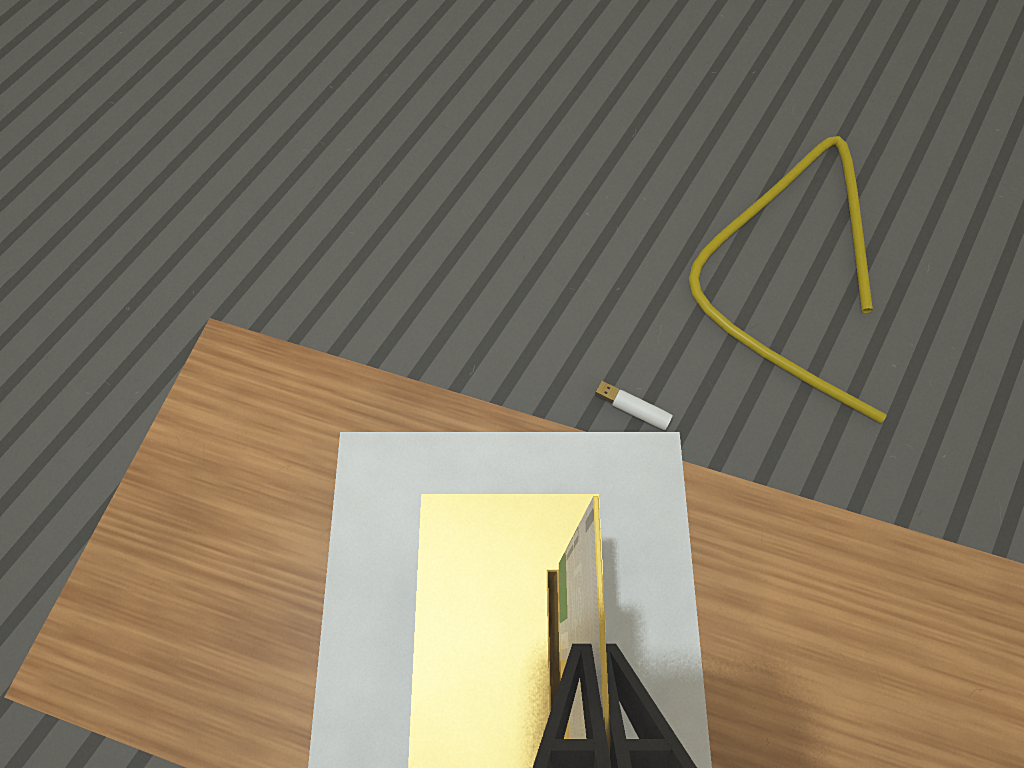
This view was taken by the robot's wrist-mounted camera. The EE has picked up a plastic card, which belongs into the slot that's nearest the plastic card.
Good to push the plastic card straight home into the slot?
Yes. It's lined up and straight, so slide it straight in.
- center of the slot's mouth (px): (554, 667)
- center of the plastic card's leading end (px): (562, 668)
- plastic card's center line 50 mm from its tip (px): (580, 671)
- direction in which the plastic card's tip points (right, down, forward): [0.00, 0.37, 0.93]
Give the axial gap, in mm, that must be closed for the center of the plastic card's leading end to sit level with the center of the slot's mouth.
Can't tell exactly when looking along the axis: probably 22 to 45 mm. A side view would settle it.
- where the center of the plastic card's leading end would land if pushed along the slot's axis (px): (556, 667)
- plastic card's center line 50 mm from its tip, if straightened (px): (580, 670)
